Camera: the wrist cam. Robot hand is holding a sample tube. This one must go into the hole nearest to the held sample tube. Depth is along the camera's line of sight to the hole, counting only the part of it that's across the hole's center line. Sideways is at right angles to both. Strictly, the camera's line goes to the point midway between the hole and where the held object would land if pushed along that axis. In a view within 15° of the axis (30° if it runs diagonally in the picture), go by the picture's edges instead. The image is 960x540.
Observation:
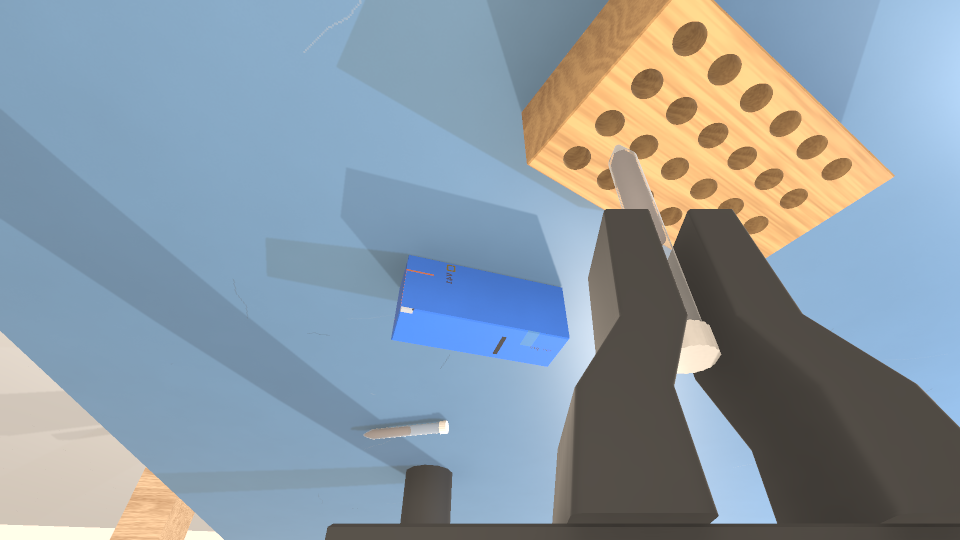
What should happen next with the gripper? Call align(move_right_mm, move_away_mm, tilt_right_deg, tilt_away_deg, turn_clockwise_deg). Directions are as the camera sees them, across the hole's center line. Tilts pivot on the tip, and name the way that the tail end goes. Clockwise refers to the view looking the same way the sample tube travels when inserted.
align(0.1, 0.2, 0, 0, 0)
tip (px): (617,147)
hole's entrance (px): (609,123)
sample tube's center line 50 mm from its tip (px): (662,275)
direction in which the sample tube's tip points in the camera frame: [0.00, -0.72, 0.69]
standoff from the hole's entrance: 13.7 mm
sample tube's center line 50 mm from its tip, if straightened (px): (663,274)
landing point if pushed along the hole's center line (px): (609,123)
